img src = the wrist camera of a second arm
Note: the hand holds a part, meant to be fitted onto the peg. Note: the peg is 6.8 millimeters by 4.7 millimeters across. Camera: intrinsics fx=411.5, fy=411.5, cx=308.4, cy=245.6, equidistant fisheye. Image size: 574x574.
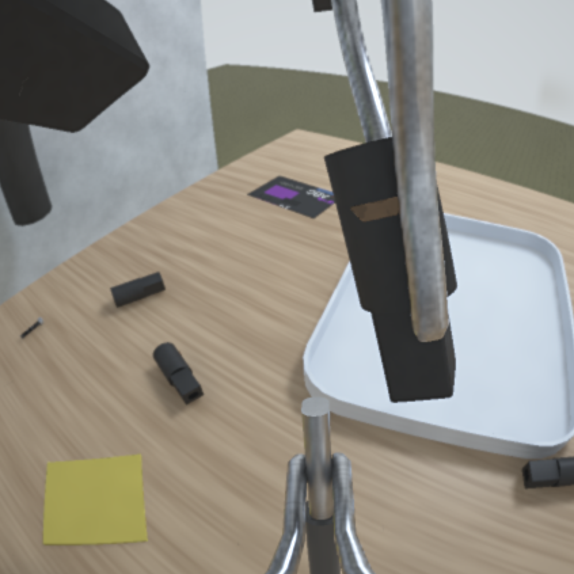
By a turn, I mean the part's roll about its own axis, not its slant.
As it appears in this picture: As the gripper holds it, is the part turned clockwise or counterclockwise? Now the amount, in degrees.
20° clockwise
